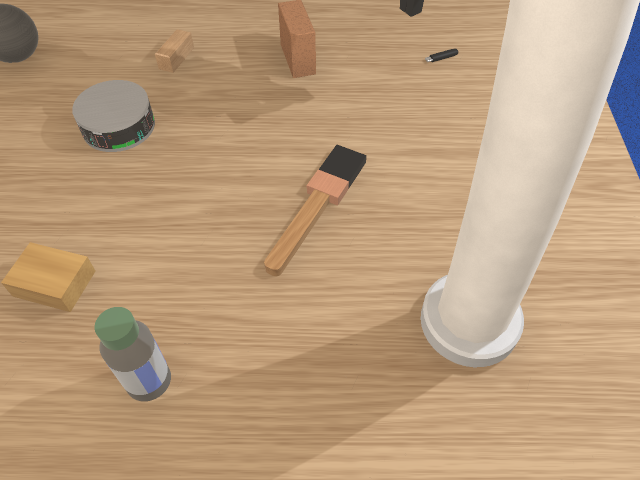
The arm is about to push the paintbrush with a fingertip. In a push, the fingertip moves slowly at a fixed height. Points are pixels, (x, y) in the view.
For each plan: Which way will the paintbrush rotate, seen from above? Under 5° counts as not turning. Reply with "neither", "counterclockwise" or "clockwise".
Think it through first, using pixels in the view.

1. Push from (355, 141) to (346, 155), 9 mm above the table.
Center of mass: (320, 198)
The line of the push goes through the center of mass.
That leaves almost no lever to turn it.
Answer: neither
